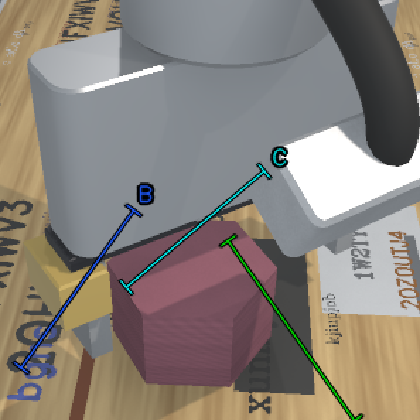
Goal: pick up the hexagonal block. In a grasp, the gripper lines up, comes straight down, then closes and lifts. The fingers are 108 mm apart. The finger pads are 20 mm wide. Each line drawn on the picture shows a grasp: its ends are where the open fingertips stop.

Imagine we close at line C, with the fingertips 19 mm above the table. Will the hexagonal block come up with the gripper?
No.
